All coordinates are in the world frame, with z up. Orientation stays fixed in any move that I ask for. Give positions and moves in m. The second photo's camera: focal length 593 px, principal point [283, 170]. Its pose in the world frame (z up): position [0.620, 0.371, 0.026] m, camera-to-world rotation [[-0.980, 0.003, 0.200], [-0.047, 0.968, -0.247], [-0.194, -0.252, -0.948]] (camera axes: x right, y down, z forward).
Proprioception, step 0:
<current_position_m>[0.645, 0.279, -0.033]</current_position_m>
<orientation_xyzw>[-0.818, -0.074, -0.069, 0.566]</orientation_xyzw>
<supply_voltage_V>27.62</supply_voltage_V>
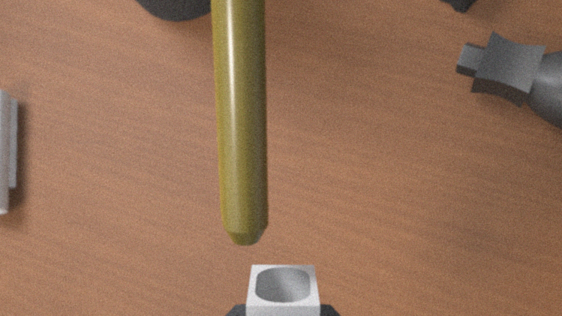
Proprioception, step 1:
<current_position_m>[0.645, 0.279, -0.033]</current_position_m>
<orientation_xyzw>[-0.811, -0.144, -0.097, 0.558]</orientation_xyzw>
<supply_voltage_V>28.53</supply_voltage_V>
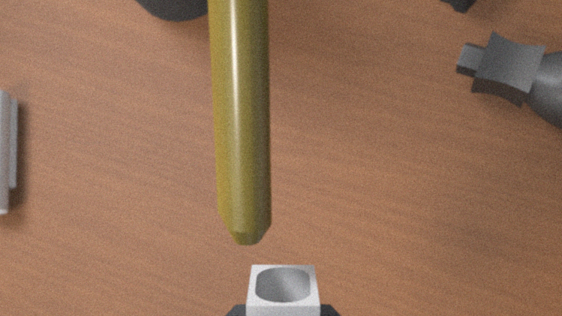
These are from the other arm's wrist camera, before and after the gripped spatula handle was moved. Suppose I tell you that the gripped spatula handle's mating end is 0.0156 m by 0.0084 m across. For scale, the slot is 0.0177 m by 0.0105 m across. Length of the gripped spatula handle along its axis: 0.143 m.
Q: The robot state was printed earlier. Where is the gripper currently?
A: [0.645, 0.279, -0.033]
